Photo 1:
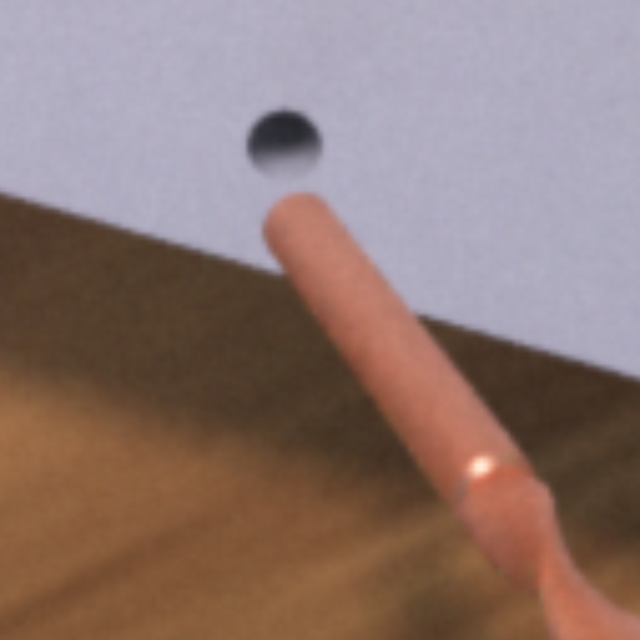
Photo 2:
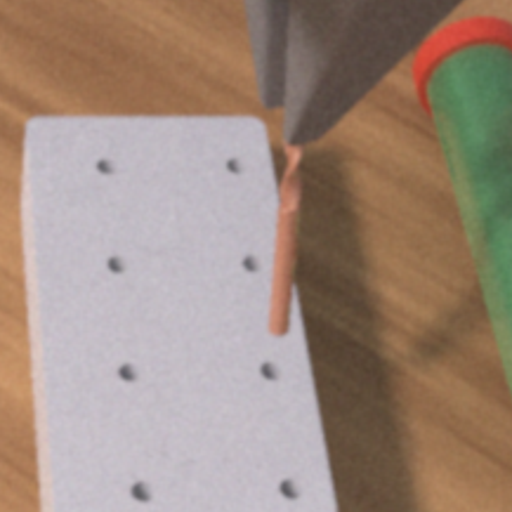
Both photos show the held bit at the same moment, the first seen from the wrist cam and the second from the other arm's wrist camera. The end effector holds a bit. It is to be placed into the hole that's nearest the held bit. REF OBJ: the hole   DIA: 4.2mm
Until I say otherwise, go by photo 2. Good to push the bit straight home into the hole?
No. Tilt the bit's back end 9° right and 17° to the near side, pivoting on its leading end. Shift the bit 0.6 mm right. Then push it straight in.
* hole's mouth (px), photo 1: (284, 145)
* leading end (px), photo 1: (295, 222)
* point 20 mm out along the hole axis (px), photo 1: (285, 316)
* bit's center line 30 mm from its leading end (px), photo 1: (556, 577)
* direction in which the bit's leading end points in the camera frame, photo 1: [-0.30, -0.26, 0.92]
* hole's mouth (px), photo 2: (271, 370)
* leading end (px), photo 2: (278, 331)
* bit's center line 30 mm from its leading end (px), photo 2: (291, 176)
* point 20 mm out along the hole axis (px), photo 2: (291, 298)
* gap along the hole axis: 10.7 mm
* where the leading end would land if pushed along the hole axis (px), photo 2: (268, 369)
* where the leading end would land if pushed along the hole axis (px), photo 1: (294, 138)
